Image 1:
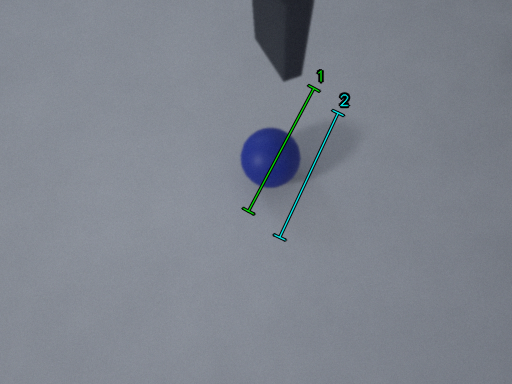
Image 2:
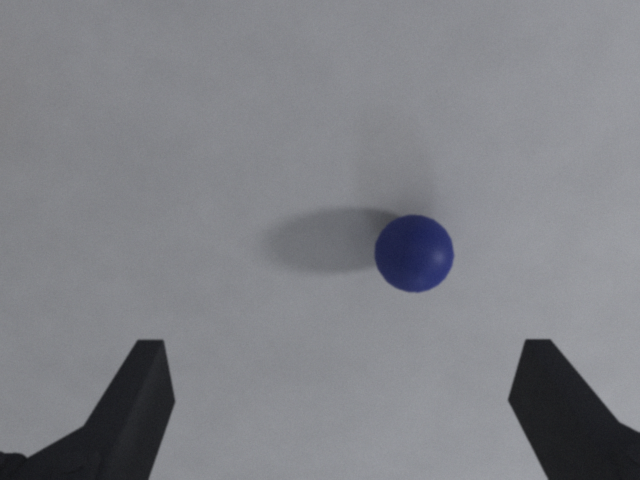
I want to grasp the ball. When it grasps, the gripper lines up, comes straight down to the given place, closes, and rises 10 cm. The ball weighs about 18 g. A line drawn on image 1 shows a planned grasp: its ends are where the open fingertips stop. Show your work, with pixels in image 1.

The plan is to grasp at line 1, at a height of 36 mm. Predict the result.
Open fingertips: [248, 211] and [313, 88]
Way in: clear.
The fingers overlap it by 3 mm from their tips.
They meet a corner or a slope.
That's too steep for friction to hold.
Answer: It slips out of the fingers as they lift.
